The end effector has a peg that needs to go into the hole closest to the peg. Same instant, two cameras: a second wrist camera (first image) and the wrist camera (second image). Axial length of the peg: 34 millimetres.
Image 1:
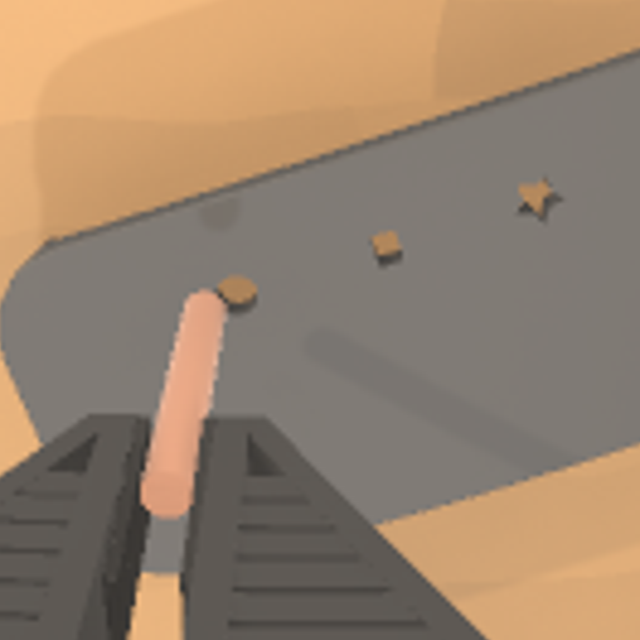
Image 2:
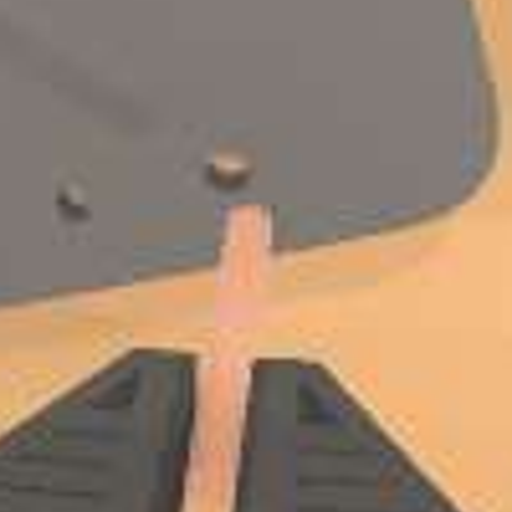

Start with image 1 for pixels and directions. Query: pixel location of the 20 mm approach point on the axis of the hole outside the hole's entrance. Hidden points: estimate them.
(224, 379)

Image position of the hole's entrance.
(236, 295)

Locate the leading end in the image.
(204, 310)

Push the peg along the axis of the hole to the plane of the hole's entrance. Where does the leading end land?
(209, 286)

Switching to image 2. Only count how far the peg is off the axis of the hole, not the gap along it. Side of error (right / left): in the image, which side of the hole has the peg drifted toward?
Right

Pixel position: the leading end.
(249, 224)

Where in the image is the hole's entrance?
(226, 174)

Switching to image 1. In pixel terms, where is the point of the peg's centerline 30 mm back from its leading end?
(172, 466)

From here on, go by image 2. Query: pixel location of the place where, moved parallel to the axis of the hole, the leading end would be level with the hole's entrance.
(255, 185)

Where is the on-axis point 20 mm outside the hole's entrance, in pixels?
(204, 302)

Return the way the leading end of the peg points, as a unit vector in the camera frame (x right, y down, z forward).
[0.07, -0.40, 0.91]
